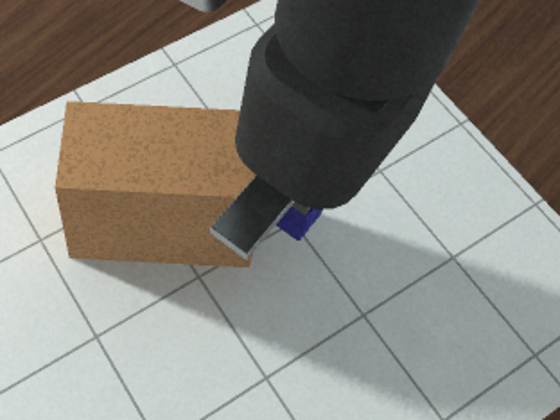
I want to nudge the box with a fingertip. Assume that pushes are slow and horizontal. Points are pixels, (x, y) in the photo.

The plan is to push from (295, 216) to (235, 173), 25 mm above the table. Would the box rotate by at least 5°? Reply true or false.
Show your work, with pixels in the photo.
In the photo, it goes mostly left.
The center of mass is at (162, 188). Projected to the push's height, it's at (162, 201).
The push's line passes above the center of mass.
Pushing left, above the center of mass, turns it counterclockwise.
Answer: true
